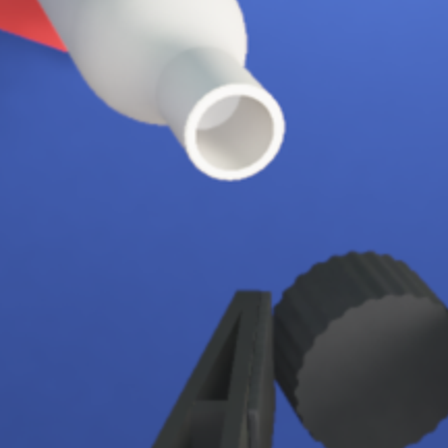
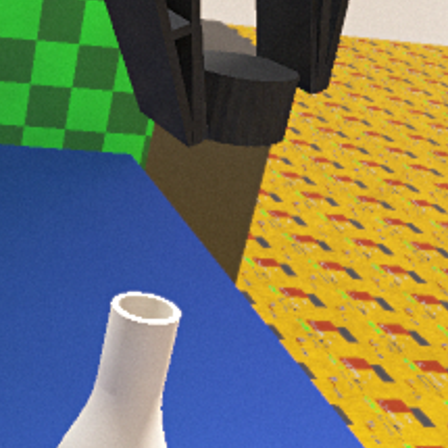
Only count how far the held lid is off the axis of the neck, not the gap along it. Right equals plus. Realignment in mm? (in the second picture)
-8 mm

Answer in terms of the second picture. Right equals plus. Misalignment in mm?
8 mm

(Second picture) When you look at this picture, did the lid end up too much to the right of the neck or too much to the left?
right

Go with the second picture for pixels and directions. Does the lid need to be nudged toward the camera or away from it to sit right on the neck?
Away from it

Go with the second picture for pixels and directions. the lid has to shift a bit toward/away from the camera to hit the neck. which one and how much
away, 7 mm

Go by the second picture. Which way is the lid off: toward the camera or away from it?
Toward the camera, 7 mm.
